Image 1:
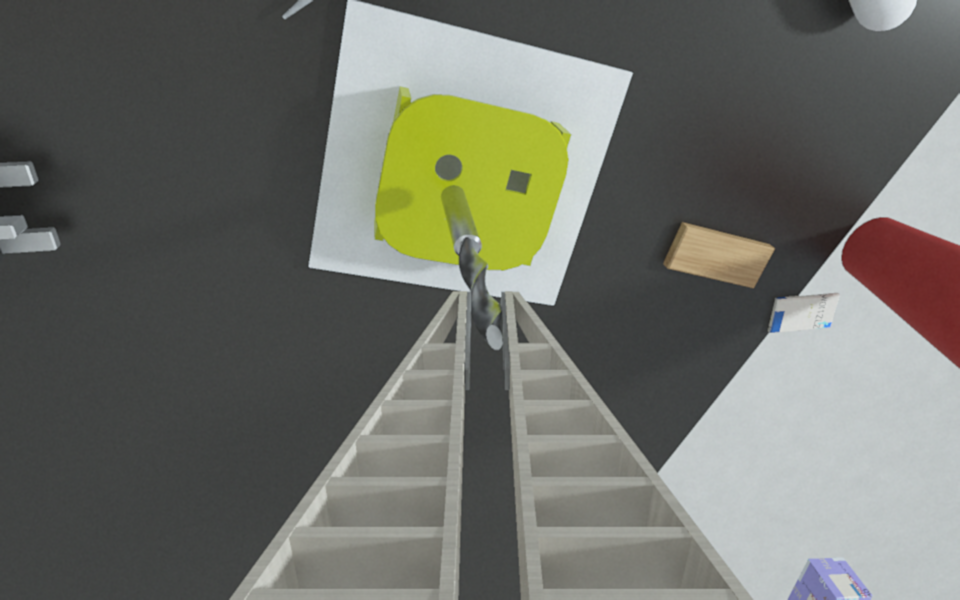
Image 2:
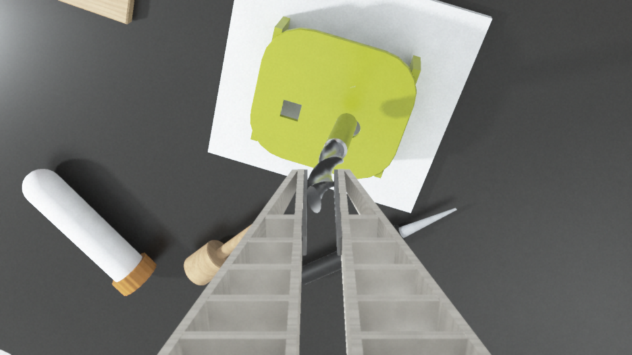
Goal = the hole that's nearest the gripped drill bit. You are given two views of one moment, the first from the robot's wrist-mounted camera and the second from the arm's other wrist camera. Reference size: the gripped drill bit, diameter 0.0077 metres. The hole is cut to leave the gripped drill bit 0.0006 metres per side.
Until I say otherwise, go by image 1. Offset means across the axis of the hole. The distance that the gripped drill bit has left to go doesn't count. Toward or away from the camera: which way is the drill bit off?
Away from the camera
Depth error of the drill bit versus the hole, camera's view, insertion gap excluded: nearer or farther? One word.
farther
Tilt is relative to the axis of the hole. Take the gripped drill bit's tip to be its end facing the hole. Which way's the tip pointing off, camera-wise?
Toward the camera.
